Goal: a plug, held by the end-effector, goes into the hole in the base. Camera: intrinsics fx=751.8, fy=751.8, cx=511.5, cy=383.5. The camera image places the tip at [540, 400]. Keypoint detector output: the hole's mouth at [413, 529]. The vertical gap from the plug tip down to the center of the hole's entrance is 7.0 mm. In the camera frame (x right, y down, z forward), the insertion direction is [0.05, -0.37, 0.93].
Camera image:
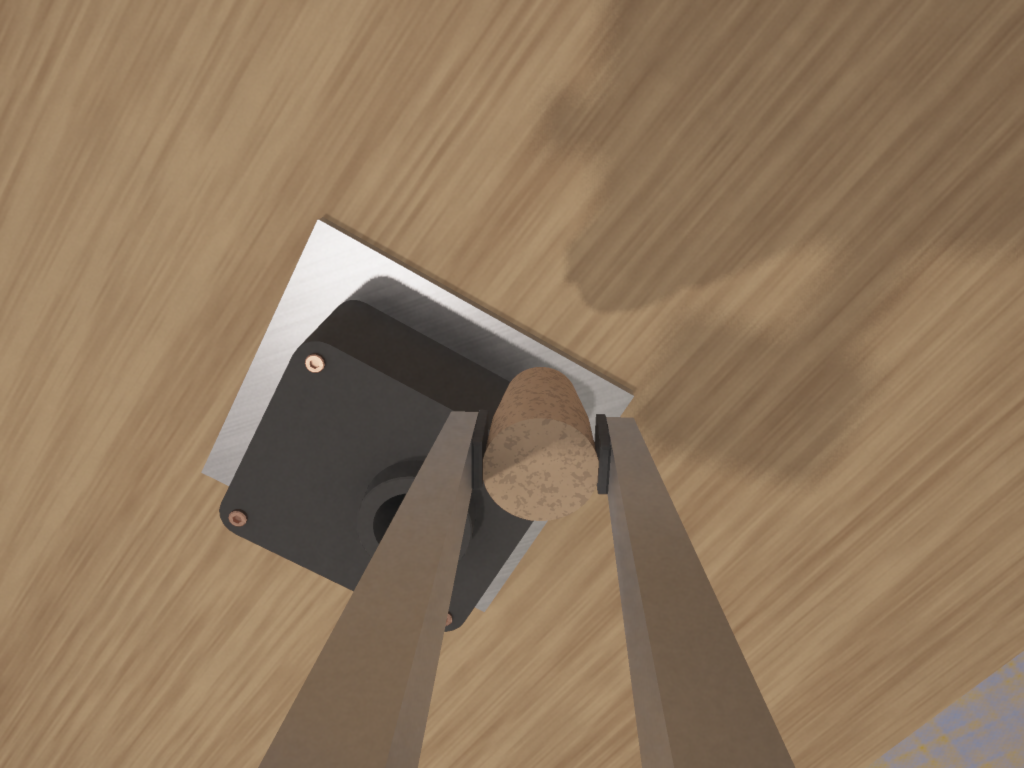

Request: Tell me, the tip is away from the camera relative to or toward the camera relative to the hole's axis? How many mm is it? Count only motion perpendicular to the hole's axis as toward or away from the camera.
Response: 42.2 mm toward

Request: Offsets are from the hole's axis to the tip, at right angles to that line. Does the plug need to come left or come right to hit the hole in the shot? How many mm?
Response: Left, 21.9 mm

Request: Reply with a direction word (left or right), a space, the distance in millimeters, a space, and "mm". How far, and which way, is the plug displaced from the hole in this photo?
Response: right 21.9 mm

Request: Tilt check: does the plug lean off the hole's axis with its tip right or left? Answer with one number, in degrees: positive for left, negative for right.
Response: 0.9
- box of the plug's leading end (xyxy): [505, 367, 576, 431]
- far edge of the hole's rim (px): [407, 562]
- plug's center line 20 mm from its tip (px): [540, 444]
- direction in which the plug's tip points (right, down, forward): [0.04, -0.39, 0.92]
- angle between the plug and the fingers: 2.4°
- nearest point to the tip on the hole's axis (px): [408, 546]
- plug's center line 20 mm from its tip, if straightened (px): [539, 442]
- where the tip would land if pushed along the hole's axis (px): [541, 387]
